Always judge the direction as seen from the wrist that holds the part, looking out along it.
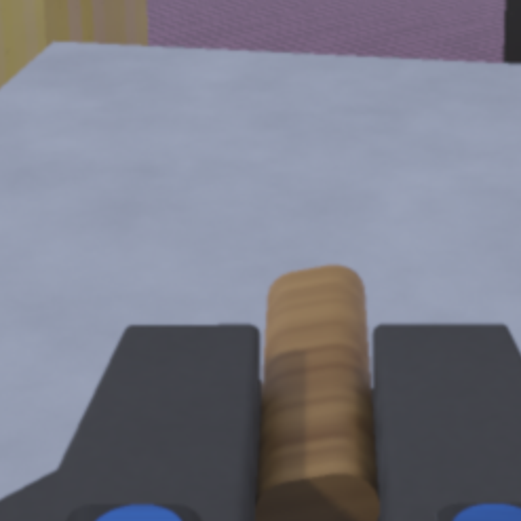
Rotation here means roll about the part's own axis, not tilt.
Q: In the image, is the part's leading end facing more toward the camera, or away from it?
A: away
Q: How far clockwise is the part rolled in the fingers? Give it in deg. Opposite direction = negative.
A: -11
